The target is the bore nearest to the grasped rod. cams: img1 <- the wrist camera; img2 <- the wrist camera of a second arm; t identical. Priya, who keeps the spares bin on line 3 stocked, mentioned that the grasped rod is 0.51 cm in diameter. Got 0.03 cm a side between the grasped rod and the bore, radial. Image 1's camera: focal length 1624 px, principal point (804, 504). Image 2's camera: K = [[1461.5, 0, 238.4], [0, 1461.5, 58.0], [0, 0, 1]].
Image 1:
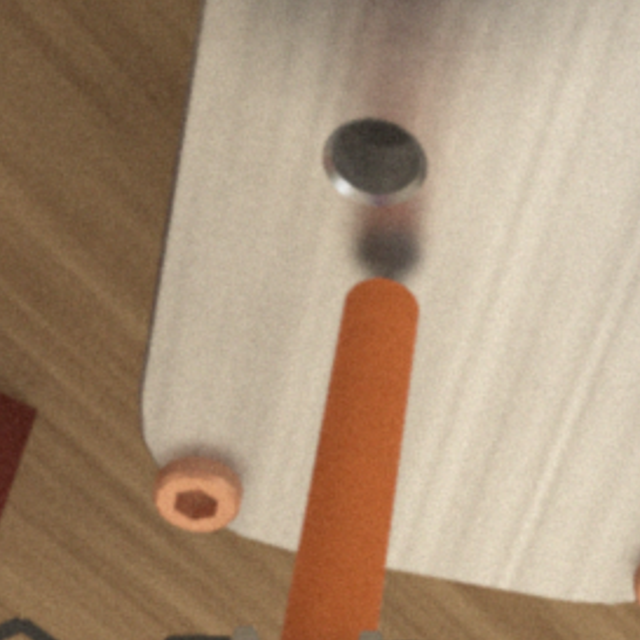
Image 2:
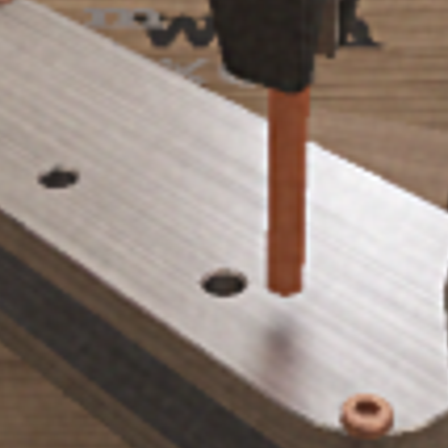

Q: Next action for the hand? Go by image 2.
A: Shift the grasped rod 8.3 mm left and 4.8 mm away from the camera. Then guide it straight in.
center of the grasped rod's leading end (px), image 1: (381, 308)
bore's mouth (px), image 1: (375, 162)
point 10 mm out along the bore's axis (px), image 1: (362, 251)
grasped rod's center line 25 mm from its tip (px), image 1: (339, 571)
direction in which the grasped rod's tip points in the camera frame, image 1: [-0.09, -0.70, 0.71]
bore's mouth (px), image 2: (224, 282)
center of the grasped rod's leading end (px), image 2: (285, 285)
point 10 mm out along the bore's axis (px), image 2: (224, 221)
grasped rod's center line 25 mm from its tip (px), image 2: (288, 124)
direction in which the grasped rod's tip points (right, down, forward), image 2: [0.00, 0.89, 0.46]
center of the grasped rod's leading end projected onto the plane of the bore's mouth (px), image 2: (284, 304)
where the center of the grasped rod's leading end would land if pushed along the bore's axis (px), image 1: (385, 280)
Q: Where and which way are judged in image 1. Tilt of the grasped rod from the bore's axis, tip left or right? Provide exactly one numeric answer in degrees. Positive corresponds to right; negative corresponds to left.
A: 1
